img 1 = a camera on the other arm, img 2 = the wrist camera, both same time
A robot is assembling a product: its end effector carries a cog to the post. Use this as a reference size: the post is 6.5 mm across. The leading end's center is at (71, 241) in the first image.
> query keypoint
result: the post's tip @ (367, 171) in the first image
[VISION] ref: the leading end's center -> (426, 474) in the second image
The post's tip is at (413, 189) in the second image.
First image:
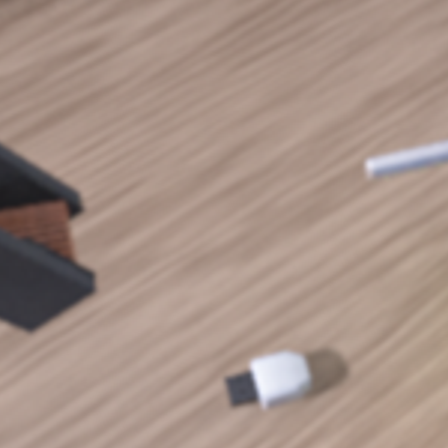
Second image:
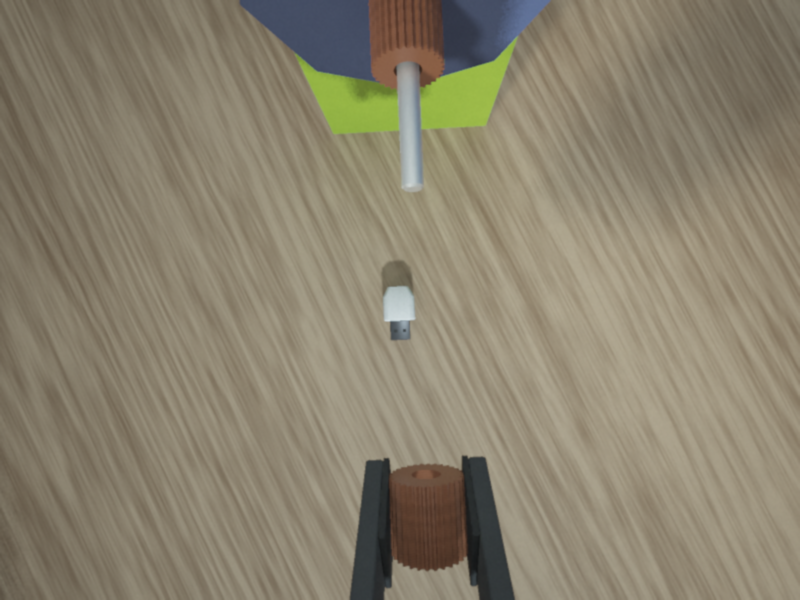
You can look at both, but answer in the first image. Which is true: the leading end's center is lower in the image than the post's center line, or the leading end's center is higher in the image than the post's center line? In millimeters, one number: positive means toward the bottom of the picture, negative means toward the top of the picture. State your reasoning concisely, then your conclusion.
Leading end at (71, 241), post at (367, 171)
Gap along the axis ≈ 81.1 mm
Pushed straight on, it lands at (368, 171)
Its miss has a component of 0.3 px toward the bottom of the picture
Scale that way ≈ 3.61 px/mm
Offset = 0.3 / 3.61 = 0.1 mm
Answer: 0.1
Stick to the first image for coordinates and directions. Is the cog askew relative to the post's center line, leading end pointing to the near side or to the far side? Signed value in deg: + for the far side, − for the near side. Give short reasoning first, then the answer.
If it were straight, the cog would be seen about 97° from end-on
It's seen about 93° from end-on
Its back end leans 97 - 93 = 4° to the near side, so its leading end points to the far side
Answer: 4
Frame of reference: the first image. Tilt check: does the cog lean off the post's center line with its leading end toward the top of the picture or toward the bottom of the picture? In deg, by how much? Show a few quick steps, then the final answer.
Leading end at (71, 241)
10 mm back along its center line: (31, 248)
If it were straight, that would be at (32, 250)
The difference has a component of 2.3 px toward the top of the picture
At about 3.89 px/mm, that's 2.3 / 3.89 = 0.6 mm
Its back end leans asin(0.6 / 10) = 3° that way, so its leading end points toward the bottom of the picture
Answer: Down, 3 degrees
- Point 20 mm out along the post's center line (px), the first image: (298, 187)
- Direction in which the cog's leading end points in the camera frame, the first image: [0.95, -0.18, 0.26]
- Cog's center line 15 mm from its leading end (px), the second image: (428, 530)
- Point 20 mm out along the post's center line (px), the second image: (415, 258)
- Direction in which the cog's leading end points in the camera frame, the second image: [-0.04, -0.99, 0.11]
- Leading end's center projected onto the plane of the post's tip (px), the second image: (414, 188)
